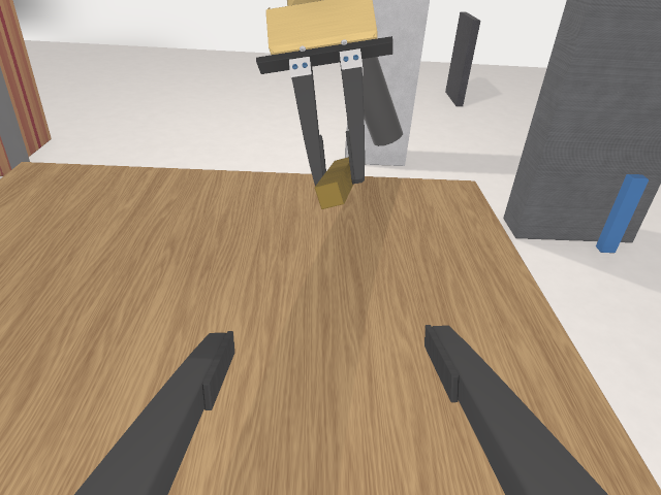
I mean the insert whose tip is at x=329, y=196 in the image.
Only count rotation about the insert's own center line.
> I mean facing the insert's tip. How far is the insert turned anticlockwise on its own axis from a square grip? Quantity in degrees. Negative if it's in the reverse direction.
9
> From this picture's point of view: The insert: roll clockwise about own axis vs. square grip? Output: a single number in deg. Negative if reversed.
-9
